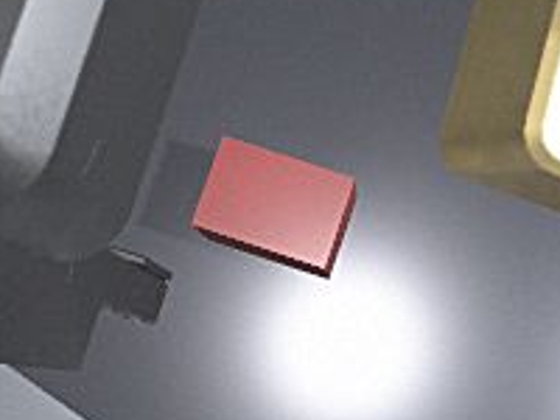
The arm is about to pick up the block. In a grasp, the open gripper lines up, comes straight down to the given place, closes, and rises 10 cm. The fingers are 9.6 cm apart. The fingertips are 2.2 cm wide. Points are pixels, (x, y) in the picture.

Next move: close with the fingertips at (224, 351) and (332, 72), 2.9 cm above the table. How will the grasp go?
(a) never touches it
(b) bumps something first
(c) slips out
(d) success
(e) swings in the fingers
d
